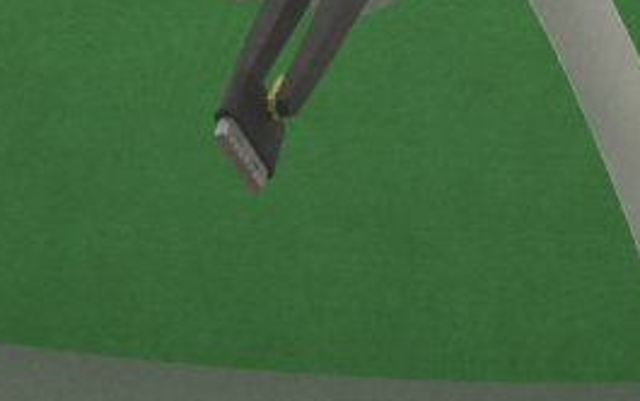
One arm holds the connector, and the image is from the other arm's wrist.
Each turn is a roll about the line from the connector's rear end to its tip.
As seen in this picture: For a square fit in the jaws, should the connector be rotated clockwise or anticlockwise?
Clockwise
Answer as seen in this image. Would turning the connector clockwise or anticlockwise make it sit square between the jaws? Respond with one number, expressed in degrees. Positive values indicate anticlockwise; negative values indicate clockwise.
-14
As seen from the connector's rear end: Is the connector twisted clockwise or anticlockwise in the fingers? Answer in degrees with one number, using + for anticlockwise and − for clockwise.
-14
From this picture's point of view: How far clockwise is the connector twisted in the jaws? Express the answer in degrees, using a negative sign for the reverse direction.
-14
